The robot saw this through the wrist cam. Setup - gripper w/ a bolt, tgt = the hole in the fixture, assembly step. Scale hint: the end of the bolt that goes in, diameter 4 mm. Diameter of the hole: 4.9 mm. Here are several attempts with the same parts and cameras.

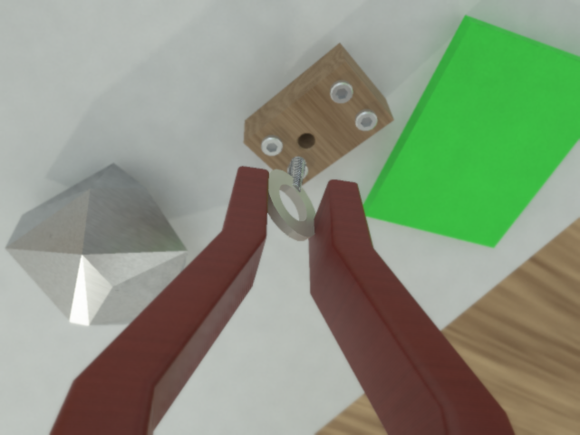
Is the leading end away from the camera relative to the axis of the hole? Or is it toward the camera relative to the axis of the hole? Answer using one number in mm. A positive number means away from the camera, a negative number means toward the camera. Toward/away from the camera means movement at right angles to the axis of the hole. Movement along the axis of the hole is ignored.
-1.0
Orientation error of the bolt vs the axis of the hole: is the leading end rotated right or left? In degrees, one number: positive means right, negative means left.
9
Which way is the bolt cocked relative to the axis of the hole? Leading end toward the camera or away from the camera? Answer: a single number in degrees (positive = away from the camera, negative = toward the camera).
4
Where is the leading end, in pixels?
(298, 162)

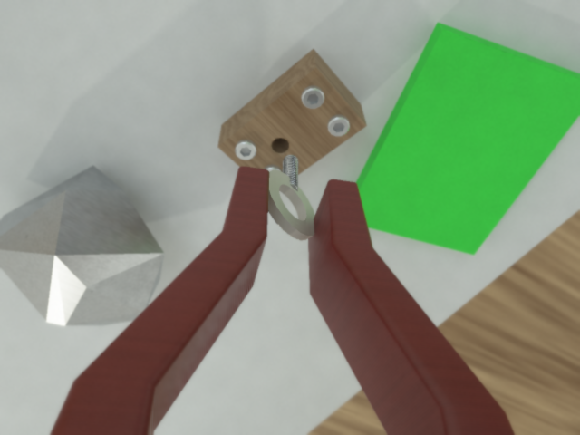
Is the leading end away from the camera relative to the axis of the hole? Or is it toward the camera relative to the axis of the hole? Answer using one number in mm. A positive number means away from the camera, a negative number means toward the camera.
-2.5
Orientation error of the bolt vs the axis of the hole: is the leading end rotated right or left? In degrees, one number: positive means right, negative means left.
2
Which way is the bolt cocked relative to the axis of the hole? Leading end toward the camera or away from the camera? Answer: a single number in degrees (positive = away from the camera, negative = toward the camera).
1
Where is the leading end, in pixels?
(290, 161)

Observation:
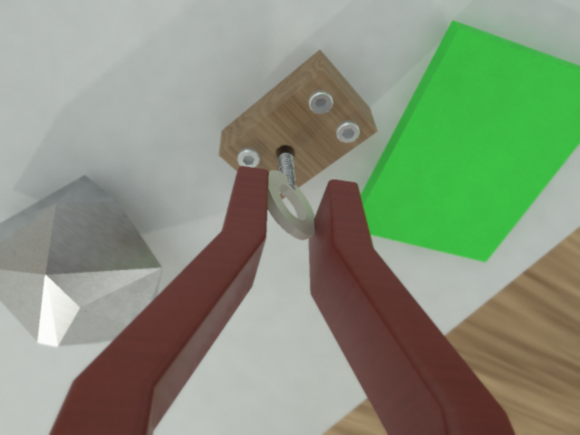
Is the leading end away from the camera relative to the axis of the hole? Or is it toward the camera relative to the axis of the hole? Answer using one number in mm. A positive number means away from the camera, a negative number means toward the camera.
0.0
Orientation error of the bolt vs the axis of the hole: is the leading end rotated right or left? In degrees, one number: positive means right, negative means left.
0
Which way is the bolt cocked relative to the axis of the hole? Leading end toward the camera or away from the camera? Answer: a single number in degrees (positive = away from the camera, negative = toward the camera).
0
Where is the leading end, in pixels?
(285, 159)

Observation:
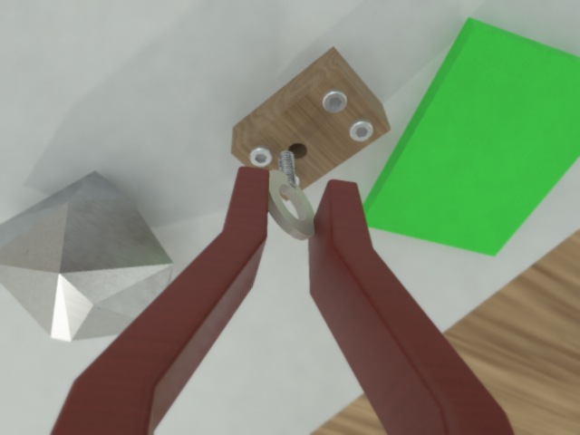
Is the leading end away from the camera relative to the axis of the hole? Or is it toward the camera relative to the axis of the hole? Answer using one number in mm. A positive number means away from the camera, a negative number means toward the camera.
-0.3
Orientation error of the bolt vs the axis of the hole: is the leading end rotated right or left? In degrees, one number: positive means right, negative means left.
0
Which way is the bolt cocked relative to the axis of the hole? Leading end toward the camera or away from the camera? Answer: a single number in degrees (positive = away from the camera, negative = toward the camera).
0
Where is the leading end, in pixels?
(286, 156)

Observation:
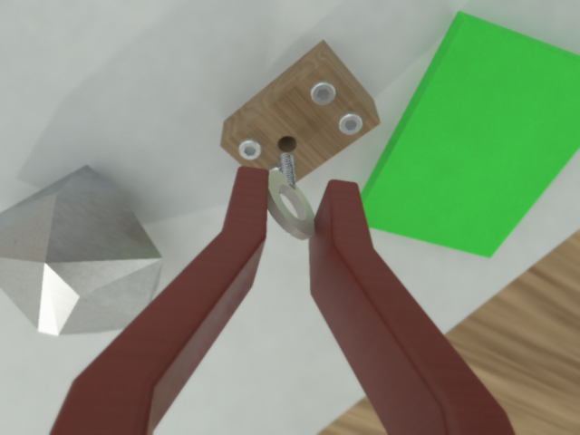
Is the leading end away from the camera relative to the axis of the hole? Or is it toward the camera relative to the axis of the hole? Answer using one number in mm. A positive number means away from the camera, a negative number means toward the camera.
2.3
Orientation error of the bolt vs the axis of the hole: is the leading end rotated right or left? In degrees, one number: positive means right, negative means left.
-1
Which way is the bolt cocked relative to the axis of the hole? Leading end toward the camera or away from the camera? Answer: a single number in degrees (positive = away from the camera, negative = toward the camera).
0
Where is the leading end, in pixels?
(285, 159)

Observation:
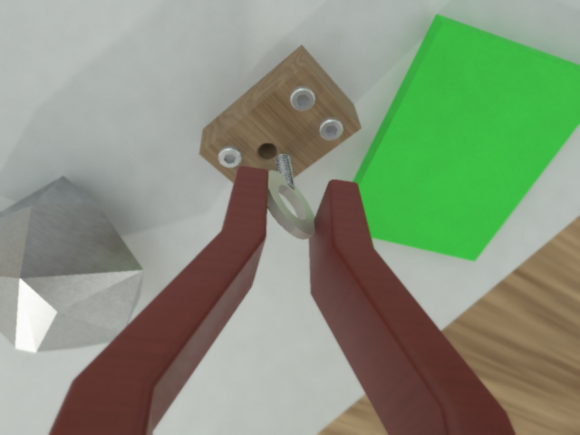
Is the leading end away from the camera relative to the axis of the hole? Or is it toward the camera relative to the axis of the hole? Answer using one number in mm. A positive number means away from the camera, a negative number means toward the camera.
2.4
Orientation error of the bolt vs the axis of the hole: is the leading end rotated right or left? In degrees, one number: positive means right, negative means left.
-1
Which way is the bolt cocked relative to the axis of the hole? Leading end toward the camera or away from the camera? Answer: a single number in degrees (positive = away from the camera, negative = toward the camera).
0
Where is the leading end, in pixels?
(283, 159)

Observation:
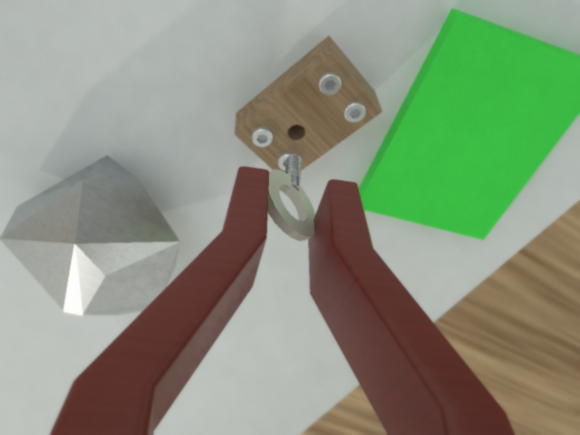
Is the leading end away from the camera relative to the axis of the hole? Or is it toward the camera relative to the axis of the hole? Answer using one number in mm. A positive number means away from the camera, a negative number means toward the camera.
-0.8
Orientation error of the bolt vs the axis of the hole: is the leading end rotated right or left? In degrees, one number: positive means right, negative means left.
6
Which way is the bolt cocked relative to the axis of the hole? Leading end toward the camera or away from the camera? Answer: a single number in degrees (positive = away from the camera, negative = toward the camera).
1
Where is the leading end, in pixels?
(294, 160)

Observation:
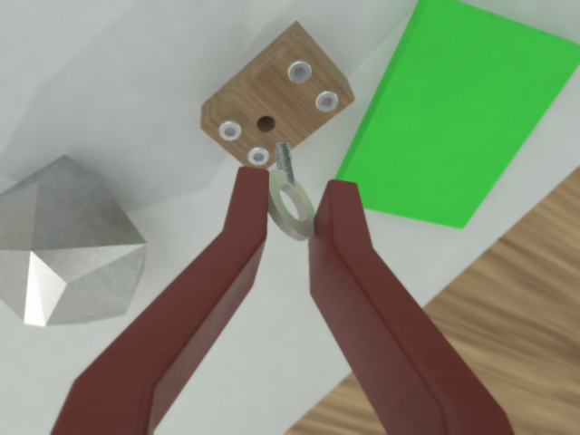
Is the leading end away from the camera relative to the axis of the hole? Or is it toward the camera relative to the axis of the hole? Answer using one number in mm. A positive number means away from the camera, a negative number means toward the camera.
1.1
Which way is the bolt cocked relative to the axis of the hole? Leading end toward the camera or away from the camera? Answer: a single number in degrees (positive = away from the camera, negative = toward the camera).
-11
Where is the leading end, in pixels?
(282, 147)
